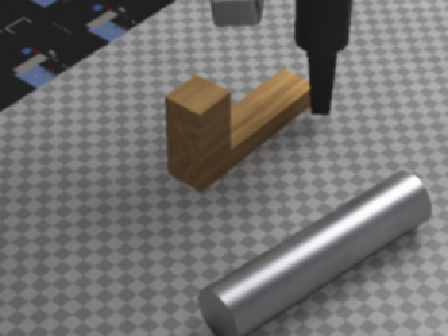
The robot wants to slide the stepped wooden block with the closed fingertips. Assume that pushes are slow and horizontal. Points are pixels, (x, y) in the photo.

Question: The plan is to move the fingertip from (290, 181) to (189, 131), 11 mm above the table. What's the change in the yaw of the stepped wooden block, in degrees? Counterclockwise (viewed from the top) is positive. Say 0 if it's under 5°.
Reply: -37
